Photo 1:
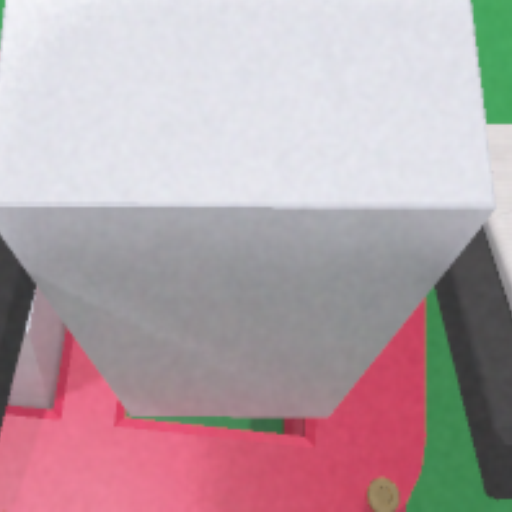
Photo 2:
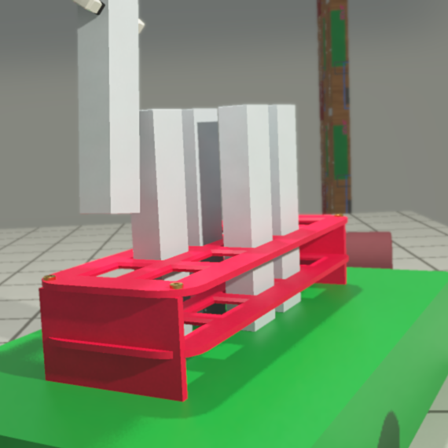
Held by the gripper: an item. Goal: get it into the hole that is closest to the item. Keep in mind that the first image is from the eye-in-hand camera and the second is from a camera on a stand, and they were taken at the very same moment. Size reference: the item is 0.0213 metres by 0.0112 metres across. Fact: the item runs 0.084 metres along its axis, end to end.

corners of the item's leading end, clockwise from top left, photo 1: (136, 306), (324, 307), (328, 417), (131, 416)
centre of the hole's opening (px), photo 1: (220, 371)
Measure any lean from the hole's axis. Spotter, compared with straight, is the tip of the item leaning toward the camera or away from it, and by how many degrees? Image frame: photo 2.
Toward the camera, 5°
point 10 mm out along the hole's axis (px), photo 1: (229, 360)
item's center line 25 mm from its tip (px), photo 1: (231, 320)
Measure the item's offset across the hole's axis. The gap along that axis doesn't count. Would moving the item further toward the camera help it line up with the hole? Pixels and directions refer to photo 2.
Yes
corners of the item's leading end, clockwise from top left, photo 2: (79, 214), (110, 213), (140, 212), (110, 213)
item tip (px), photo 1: (230, 360)
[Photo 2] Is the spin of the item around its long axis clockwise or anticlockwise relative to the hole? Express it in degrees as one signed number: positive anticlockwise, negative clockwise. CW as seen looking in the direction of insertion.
+5
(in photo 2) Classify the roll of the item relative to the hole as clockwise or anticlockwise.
anticlockwise
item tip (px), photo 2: (110, 213)
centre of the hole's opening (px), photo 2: (116, 269)
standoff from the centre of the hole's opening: 18.5 mm
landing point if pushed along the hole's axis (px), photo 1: (213, 382)
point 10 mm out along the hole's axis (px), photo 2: (114, 239)
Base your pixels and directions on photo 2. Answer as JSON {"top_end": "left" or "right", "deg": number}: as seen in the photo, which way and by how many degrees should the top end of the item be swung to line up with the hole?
{"top_end": "left", "deg": 3}
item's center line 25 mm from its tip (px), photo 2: (109, 137)
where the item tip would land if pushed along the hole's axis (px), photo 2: (114, 268)
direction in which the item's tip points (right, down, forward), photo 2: [0.01, 1.00, 0.04]
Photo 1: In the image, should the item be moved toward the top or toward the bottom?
Top
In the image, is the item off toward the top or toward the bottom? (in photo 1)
Bottom
